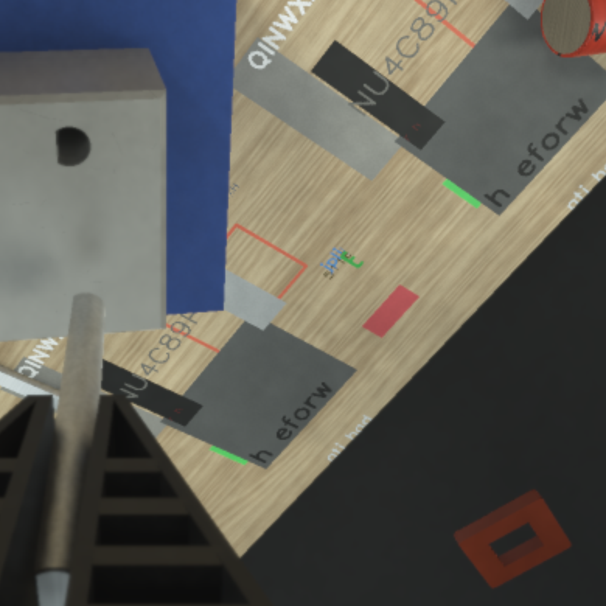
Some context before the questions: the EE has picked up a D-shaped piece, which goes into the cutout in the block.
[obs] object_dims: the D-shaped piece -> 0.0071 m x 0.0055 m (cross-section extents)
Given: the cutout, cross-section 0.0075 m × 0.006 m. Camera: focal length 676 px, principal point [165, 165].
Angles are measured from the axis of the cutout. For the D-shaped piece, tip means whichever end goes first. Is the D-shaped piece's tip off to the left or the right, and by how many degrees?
The right, 4.6°
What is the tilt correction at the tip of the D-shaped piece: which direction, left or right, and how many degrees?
Left, 4.6°
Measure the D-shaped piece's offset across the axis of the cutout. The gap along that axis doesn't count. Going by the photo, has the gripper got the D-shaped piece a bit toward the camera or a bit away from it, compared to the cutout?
A bit away from the camera, 27.0 mm.
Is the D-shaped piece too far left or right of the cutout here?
right
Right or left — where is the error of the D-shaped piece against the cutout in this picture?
Right
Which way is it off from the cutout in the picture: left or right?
Right
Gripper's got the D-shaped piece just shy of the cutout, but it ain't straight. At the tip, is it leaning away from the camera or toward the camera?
Away
